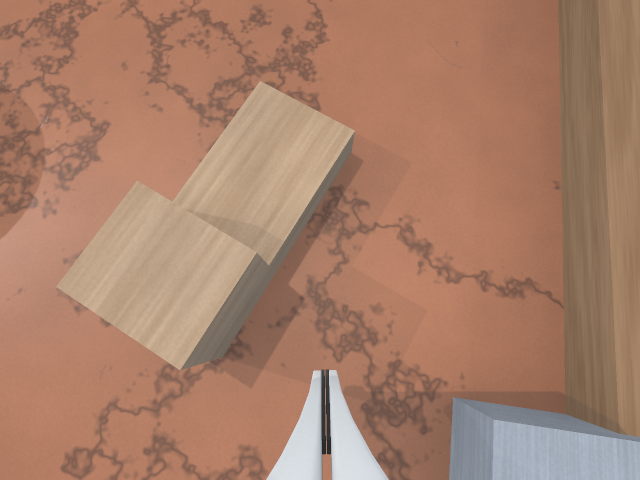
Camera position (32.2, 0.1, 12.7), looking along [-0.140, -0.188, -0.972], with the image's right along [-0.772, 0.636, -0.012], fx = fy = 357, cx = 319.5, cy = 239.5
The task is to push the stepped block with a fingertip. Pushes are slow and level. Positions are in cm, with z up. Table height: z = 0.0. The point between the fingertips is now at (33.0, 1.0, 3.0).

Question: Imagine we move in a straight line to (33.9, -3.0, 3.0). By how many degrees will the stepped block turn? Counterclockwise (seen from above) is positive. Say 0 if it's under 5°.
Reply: -12

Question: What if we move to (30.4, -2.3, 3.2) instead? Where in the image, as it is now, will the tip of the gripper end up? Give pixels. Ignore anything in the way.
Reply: (319, 214)

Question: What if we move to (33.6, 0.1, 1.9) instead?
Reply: (286, 358)
